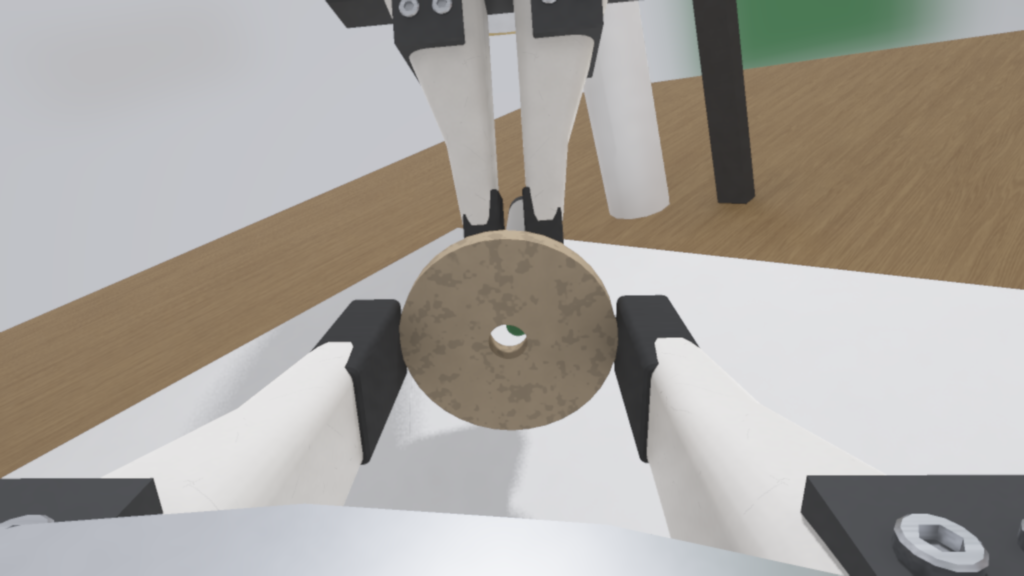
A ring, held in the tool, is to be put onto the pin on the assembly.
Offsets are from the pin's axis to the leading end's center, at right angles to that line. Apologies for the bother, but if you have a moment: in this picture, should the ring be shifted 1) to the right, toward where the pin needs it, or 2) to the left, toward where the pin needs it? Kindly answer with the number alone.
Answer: 1

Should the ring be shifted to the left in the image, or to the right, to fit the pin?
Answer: It should be shifted to the right.

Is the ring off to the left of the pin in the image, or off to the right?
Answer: It's off to the left.

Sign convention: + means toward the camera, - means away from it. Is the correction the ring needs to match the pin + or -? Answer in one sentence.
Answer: The correction is -.

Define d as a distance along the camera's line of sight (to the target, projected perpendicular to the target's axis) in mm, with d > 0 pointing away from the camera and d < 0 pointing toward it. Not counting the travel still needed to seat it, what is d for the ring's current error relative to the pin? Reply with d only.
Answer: -12.5

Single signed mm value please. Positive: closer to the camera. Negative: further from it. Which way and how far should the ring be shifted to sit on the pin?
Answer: -12.5

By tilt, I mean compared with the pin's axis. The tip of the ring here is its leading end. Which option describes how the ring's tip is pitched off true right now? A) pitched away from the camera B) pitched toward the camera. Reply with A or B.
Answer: B

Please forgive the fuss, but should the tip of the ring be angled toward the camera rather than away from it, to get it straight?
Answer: No

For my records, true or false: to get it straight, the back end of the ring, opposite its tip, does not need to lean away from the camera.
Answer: True
